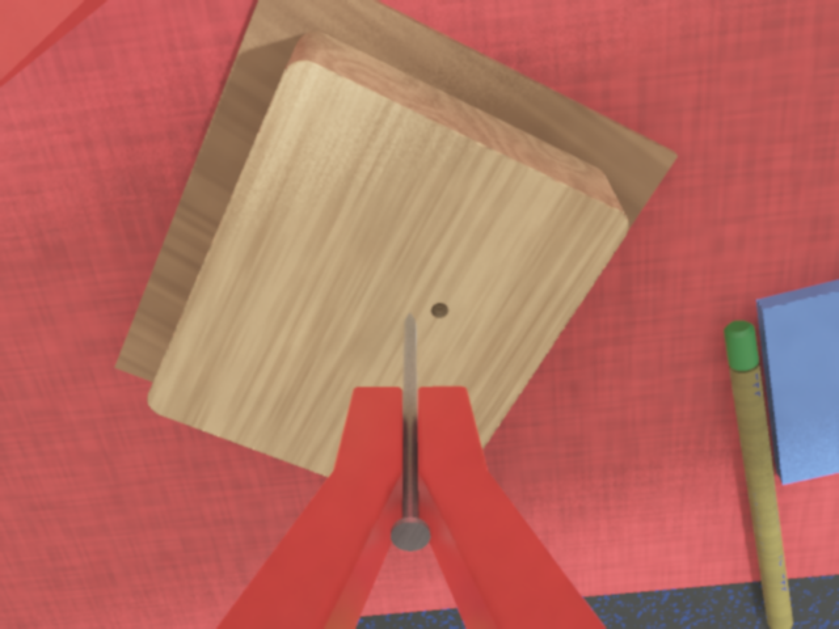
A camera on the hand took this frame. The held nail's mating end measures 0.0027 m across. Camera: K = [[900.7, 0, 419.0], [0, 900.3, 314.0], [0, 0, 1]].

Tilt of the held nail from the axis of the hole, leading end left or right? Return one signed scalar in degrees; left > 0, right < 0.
0.0
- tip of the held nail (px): [410, 313]
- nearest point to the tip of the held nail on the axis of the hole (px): [440, 315]
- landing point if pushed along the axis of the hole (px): [410, 308]
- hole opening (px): [439, 310]
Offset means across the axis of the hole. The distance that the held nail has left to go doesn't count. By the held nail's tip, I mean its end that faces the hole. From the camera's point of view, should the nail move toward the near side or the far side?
Toward the far side.
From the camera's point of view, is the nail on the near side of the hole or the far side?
The near side.
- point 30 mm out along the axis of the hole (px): [444, 388]
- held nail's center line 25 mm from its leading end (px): [410, 377]
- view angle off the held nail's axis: 29.8°
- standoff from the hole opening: 0.0021 m
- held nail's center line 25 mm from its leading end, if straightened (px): [410, 377]
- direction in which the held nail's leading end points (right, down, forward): [-0.01, -0.50, 0.87]
